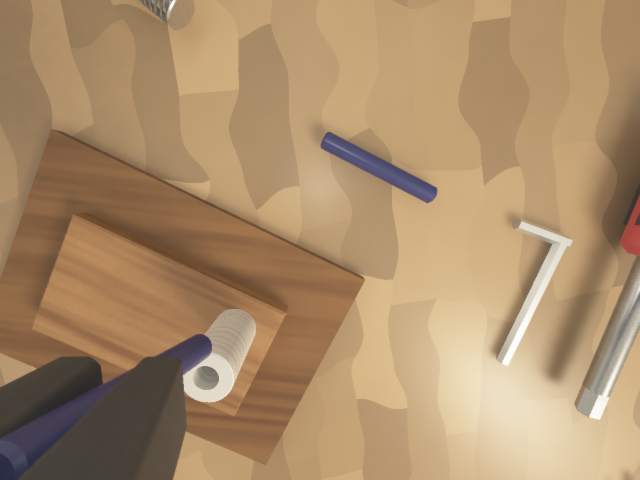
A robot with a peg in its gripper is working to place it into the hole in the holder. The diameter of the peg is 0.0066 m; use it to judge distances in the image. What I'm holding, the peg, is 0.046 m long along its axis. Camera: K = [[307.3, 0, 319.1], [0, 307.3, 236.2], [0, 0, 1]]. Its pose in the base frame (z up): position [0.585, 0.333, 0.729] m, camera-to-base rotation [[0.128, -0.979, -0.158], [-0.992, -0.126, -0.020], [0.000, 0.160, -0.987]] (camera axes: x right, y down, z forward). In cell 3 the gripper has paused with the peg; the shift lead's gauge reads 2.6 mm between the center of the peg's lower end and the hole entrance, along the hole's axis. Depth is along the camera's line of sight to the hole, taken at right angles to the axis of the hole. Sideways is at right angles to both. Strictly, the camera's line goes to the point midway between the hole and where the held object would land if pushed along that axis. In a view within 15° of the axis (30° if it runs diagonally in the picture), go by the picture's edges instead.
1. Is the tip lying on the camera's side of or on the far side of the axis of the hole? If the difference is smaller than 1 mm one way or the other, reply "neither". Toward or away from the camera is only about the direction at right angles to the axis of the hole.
Camera's side

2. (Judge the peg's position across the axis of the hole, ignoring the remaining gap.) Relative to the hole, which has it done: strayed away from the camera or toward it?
toward
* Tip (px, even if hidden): (201, 346)

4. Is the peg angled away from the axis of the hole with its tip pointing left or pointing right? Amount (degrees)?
12° right

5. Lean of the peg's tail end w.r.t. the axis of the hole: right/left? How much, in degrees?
12° left

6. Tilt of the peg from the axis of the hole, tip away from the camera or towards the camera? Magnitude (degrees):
6° away
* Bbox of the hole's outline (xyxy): [192, 366, 219, 390]
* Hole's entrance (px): (205, 378)
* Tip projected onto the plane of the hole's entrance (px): (204, 341)

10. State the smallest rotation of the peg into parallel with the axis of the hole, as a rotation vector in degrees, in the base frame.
[8, -11, 0]

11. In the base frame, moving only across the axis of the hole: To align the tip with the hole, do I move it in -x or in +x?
-x
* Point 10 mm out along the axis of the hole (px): (190, 404)

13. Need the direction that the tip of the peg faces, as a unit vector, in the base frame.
[-0.19, -0.13, -0.97]
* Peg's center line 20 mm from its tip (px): (149, 378)

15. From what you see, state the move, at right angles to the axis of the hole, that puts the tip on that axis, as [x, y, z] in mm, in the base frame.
[-10.6, -1.0, 0.0]
